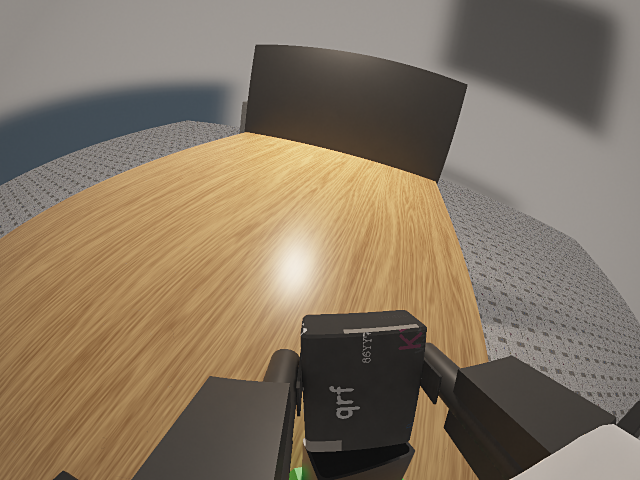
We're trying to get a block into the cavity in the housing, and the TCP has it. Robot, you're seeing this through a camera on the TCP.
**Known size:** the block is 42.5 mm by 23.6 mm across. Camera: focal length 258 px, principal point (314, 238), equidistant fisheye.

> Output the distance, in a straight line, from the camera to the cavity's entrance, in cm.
13.2 cm
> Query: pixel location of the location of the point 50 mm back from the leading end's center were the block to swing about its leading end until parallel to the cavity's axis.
(372, 334)
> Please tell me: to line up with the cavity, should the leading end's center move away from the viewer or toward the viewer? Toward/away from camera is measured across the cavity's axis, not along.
away
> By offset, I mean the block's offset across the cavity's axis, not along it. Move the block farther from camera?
Yes
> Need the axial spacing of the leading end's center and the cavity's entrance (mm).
13 mm
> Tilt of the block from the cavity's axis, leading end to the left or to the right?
right
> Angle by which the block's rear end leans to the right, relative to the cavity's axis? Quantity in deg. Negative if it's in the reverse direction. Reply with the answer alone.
-5
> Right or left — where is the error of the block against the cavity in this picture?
Left
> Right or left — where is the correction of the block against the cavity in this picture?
Right
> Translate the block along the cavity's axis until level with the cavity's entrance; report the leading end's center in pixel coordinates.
(352, 449)
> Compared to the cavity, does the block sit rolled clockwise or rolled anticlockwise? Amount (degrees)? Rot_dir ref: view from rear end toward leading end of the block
clockwise, 16°
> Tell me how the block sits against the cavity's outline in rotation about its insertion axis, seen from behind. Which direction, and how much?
Clockwise, 16 degrees
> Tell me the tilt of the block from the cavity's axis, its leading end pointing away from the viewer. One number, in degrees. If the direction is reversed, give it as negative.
-4
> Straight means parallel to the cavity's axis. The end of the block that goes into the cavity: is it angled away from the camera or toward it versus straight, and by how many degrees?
Toward the camera, 4°
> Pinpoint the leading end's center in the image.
(356, 432)
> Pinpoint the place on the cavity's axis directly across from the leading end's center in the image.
(363, 431)
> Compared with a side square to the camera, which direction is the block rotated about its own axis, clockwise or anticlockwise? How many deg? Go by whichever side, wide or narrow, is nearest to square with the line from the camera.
anticlockwise, 11°
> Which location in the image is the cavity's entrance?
(359, 448)
